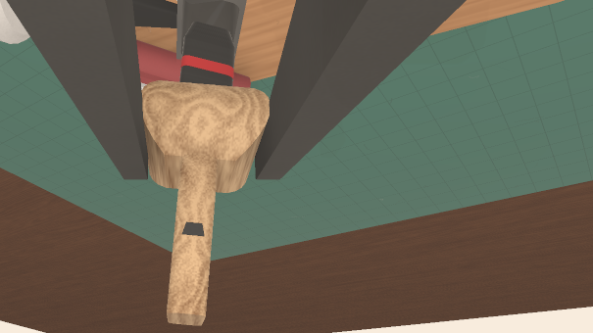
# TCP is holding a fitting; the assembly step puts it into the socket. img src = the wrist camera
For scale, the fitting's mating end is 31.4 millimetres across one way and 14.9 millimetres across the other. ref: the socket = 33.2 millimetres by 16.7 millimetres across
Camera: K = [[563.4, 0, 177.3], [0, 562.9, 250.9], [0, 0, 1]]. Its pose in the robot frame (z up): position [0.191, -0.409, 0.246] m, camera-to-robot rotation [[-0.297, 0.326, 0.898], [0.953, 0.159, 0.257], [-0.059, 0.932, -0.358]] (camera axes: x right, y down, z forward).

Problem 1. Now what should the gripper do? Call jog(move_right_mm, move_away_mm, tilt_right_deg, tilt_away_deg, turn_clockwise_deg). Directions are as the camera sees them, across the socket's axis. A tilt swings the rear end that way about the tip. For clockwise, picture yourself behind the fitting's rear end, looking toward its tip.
jog(-0.6, 0.0, 2, 0, 1)
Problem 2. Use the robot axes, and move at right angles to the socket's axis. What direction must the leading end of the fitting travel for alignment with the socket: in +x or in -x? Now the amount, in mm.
0.2 mm +x
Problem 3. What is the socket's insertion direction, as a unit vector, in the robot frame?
[-0.15, -0.04, -0.99]
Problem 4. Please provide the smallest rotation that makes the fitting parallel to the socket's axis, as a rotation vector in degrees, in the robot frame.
[-1, 0, 0]
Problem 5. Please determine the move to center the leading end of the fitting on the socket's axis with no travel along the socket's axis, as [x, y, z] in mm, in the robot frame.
[0.2, -0.6, 0.0]
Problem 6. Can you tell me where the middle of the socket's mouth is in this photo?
[208, 29]
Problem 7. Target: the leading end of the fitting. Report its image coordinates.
[209, 46]
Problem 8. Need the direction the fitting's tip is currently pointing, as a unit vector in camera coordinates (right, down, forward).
[0.09, -0.97, 0.21]
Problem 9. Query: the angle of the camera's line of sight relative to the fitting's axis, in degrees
57
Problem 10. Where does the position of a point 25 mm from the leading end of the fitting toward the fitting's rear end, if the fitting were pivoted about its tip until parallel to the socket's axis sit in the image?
[205, 121]
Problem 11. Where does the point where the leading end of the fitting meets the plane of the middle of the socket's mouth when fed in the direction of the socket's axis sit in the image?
[210, 29]
